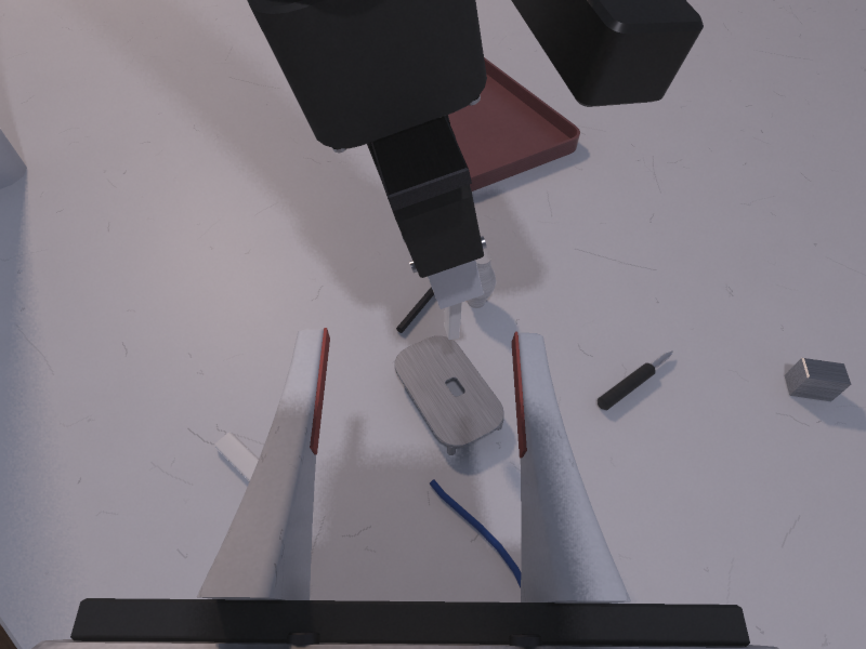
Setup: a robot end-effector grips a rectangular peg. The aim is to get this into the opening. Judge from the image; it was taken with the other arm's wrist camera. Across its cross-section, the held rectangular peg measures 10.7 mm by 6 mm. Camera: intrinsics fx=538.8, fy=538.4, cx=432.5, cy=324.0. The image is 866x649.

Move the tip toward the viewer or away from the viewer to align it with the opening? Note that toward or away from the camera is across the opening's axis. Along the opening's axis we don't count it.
Toward
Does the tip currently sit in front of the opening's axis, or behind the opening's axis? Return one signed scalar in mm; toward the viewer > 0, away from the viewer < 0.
-8
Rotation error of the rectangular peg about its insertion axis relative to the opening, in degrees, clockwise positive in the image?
+16
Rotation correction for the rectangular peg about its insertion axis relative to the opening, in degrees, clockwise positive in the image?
-16
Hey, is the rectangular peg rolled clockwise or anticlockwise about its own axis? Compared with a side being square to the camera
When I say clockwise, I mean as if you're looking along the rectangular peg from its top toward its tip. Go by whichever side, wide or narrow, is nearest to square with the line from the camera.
Anticlockwise
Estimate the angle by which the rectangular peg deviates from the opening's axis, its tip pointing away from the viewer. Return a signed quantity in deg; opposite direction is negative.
0
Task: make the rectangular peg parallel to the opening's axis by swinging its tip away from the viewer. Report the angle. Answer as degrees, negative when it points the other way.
0
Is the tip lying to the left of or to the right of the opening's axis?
Left
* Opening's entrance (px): x=455, y=386
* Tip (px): x=451, y=331
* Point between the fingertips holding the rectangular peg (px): x=453, y=276
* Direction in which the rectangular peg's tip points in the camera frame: [-0.01, 0.62, 0.79]
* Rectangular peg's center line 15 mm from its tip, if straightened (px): x=452, y=312
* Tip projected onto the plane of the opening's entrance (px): x=449, y=375
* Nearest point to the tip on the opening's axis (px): x=458, y=343
